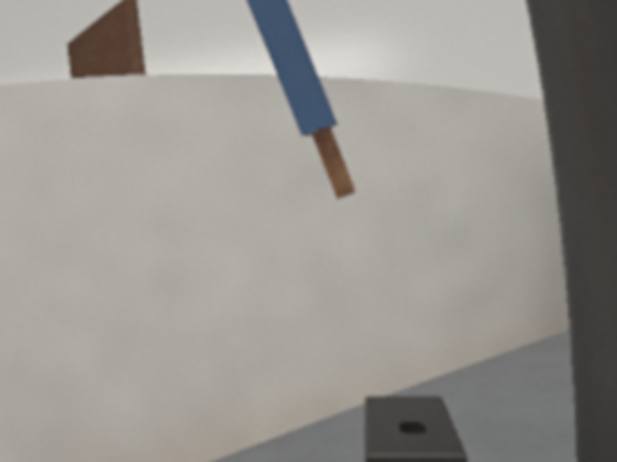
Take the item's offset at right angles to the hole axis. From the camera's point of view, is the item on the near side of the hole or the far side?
The far side.
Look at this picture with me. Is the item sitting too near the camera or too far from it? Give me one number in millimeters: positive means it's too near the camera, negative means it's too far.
-8.2 mm
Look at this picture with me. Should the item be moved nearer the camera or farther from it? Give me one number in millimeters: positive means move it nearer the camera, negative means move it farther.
+8.2 mm
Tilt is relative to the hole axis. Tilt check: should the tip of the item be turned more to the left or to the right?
left
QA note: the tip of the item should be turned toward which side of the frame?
Left
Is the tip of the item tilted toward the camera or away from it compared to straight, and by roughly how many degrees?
Away from the camera, 7°
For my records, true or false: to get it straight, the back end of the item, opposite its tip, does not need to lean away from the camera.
False
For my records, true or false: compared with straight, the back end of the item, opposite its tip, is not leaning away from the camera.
True
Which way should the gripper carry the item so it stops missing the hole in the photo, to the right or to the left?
It should carry it to the right.
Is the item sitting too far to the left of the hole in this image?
Yes
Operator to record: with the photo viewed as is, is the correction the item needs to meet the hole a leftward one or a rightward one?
Rightward
